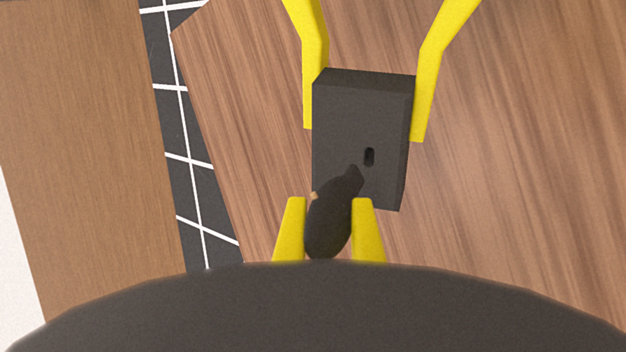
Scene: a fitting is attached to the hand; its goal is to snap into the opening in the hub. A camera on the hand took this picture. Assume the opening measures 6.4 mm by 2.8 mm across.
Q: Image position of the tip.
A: (356, 174)
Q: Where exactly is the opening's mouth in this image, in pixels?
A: (369, 157)
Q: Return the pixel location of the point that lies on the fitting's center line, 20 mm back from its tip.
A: (331, 219)
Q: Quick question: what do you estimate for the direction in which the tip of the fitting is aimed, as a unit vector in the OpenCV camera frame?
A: [0.34, -0.48, 0.81]
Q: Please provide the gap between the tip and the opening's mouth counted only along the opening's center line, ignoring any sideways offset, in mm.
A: 18.6
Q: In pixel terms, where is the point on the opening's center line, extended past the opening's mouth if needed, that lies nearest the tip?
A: (356, 192)
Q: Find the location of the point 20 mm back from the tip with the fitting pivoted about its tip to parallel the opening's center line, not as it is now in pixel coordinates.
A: (338, 220)
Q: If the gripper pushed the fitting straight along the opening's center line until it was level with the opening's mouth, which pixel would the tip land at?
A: (369, 141)
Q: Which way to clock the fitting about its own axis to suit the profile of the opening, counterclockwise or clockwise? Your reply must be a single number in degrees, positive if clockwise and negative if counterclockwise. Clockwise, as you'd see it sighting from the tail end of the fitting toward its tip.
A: 31
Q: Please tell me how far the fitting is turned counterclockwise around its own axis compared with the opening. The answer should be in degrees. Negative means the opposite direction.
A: 31
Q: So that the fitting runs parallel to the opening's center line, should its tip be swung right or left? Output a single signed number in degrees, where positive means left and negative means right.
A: 4
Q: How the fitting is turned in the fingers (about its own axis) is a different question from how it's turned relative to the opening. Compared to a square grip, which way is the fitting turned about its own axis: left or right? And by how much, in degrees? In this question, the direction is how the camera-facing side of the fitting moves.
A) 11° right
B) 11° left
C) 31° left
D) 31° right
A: C
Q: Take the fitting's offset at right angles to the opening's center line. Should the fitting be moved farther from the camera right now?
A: Yes
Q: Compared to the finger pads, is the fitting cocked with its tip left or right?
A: right
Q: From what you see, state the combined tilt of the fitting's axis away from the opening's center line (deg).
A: 4
